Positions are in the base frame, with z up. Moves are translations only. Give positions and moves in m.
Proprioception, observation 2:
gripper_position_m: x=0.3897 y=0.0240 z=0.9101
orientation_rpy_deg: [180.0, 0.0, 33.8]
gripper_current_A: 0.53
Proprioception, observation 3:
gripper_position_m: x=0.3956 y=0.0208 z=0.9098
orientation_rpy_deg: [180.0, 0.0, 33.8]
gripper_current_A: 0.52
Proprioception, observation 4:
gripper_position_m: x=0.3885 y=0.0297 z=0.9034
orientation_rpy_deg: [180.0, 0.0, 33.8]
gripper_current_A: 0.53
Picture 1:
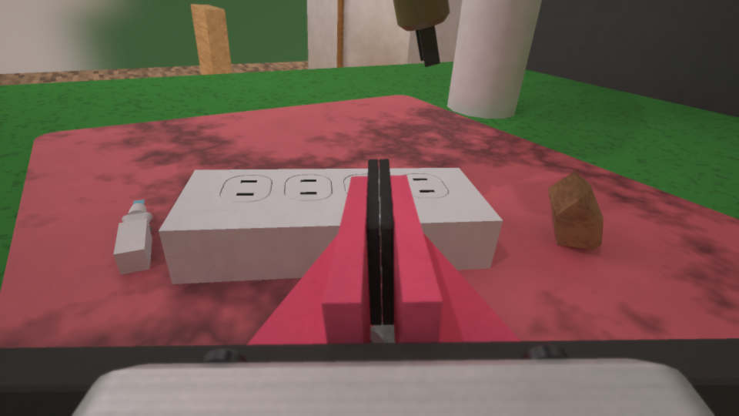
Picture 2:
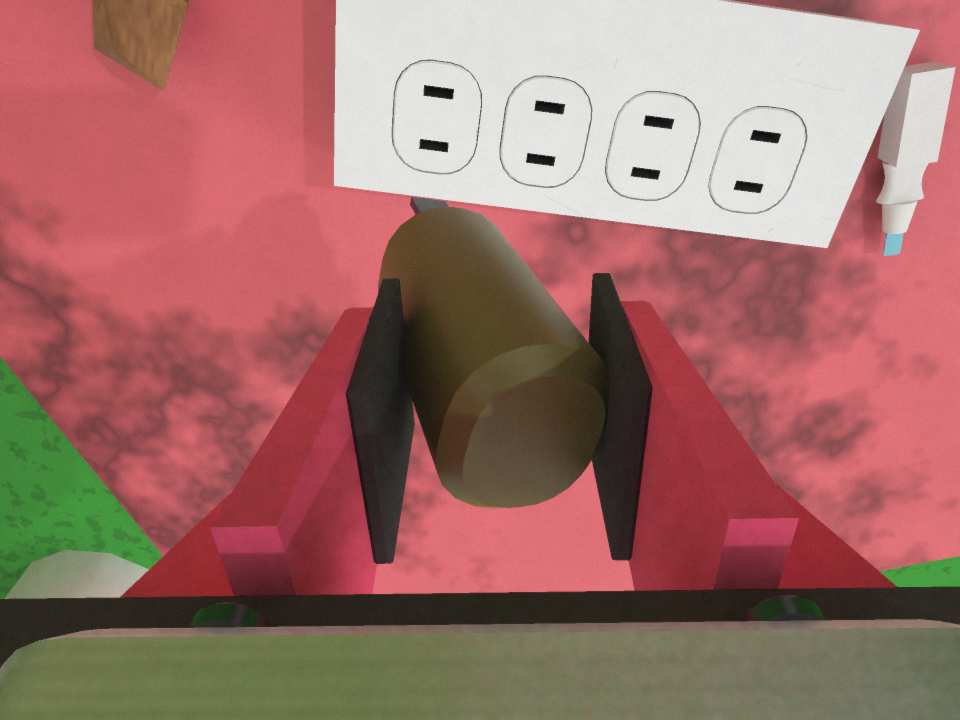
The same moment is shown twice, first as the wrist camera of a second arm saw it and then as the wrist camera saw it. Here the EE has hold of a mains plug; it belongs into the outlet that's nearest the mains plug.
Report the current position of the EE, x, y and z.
x=0.3885 y=0.0297 z=0.9034

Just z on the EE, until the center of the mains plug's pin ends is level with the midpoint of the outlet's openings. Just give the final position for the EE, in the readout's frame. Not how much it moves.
x=0.3885 y=0.0297 z=0.8493

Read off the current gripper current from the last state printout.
0.53 A

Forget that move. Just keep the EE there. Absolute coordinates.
x=0.3885 y=0.0297 z=0.9034

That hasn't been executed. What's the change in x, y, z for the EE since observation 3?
x=-0.0071 y=0.0089 z=-0.0064
